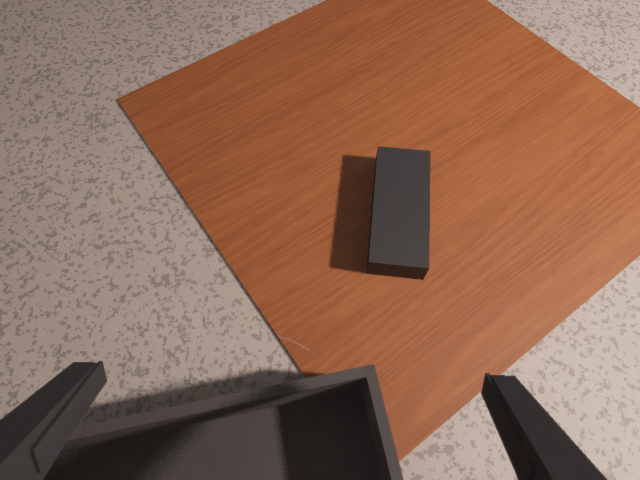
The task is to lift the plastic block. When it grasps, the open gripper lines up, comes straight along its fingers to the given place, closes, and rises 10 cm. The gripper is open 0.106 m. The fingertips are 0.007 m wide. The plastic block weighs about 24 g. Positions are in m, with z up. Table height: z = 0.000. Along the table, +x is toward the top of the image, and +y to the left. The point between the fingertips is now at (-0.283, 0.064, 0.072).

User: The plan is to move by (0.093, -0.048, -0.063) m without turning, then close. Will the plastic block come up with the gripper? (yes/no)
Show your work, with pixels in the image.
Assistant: Open fingertips: (297, 205) and (506, 210)
Their height above the table: 0.009 m
Way in: clear.
The fingers overlap it by 0.012 m from their tips.
Width at the pads: 0.028 m
Once gripped, the pads press on it about 5° from head-on.
Weight: about 24 g
Center of mass: (399, 210)
The pads can hold that.
Answer: yes

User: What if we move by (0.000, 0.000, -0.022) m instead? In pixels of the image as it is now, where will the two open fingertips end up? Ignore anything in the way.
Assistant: (136, 383) and (460, 393)

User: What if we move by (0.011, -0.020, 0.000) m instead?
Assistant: (181, 333) and (545, 344)

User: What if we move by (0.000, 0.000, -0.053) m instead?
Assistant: (167, 395) and (438, 404)

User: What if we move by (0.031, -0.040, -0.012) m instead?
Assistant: (260, 284) and (575, 292)

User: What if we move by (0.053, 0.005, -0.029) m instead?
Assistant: (156, 248) and (423, 254)

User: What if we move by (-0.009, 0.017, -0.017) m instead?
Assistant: (70, 410) and (414, 422)

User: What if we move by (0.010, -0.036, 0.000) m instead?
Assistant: (236, 334) and (603, 345)
